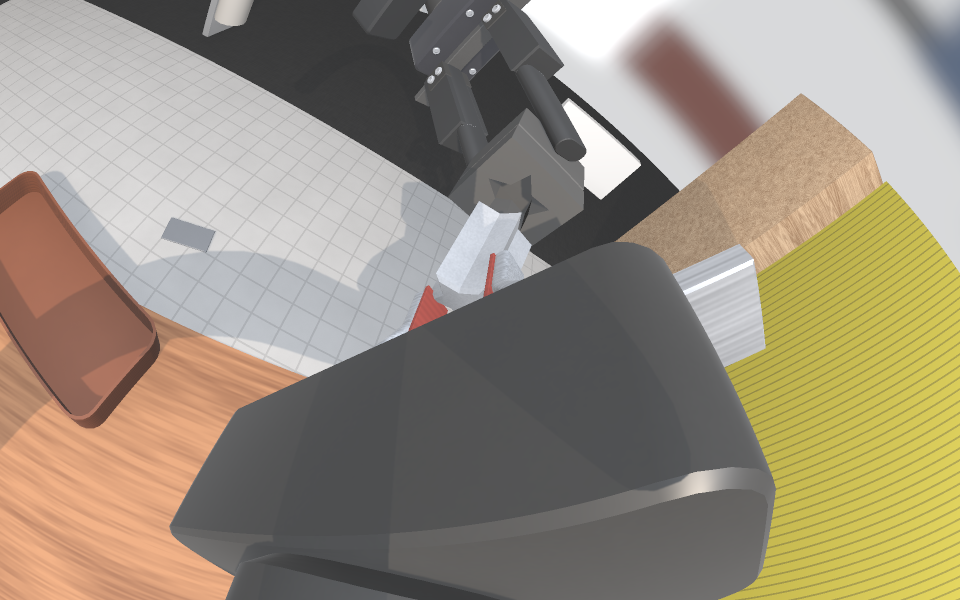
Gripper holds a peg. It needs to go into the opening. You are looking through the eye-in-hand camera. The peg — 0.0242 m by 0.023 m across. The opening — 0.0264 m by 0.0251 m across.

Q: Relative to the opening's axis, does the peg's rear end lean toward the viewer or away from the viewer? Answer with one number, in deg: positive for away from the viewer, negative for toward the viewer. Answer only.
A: 15

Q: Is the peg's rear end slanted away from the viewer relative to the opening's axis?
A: Yes

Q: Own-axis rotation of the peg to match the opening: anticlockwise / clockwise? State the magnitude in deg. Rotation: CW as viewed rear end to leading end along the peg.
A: 15° anticlockwise

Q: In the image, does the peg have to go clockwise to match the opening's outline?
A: No.

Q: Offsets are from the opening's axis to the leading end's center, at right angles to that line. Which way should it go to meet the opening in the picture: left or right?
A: Right

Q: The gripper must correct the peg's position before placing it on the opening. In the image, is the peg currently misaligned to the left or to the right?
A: To the left

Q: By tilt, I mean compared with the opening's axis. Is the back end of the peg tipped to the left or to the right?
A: left

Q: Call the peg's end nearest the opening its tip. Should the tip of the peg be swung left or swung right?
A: It should be swung left.
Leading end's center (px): (500, 225)
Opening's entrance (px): (514, 202)
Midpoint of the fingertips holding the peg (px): (468, 283)
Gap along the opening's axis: 19.0 mm
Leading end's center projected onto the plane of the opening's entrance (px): (509, 200)
